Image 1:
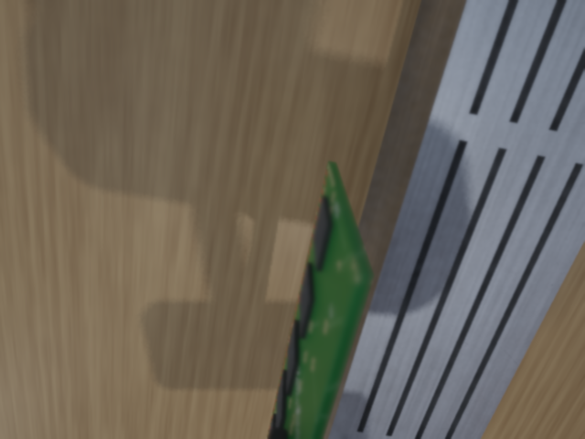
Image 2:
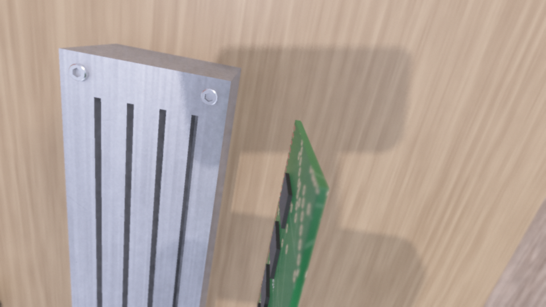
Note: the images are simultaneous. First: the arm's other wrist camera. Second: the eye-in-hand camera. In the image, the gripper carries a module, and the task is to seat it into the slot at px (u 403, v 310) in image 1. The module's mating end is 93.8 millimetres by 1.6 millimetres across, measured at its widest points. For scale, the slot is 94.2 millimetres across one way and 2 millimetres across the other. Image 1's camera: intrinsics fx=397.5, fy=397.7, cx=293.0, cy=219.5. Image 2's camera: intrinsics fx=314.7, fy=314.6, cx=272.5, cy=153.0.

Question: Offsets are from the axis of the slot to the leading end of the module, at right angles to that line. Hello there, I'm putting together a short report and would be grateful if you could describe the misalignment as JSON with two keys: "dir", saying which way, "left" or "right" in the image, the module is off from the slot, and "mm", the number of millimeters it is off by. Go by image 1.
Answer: {"dir": "left", "mm": 30.1}
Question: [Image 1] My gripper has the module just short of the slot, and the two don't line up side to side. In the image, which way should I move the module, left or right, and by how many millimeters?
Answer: Right, 30.1 mm
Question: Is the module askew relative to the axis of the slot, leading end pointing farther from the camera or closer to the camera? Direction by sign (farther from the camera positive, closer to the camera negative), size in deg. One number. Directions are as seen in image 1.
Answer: -2
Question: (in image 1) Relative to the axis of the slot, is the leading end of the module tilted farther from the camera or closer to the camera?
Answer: closer
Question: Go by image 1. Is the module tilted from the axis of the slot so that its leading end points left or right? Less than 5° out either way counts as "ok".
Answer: ok
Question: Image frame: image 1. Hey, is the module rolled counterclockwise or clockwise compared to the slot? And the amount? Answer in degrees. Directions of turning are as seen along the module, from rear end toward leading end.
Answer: counterclockwise, 1°
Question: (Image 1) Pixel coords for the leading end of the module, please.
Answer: [290, 343]
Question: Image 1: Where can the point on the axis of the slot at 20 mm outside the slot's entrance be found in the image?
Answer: [425, 362]
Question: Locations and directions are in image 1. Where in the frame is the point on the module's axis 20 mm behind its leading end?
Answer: [289, 412]
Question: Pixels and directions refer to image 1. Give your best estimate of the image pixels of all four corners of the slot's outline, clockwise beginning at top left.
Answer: [456, 148], [464, 149], [364, 428], [358, 427]
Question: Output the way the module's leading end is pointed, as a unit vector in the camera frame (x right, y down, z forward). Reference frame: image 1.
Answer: [0.00, -0.41, 0.91]
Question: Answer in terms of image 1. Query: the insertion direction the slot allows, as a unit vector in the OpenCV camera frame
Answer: [0.00, -0.39, 0.92]
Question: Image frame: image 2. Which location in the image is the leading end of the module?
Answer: [268, 262]
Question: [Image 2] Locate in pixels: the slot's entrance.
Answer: [181, 243]
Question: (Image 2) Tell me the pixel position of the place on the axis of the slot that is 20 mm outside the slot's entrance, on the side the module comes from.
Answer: [163, 286]
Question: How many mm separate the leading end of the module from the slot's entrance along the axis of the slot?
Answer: 11.6 mm
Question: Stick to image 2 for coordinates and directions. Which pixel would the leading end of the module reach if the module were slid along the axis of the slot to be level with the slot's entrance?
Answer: [268, 239]
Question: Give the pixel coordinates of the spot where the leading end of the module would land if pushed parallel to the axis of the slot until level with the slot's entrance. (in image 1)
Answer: [291, 314]
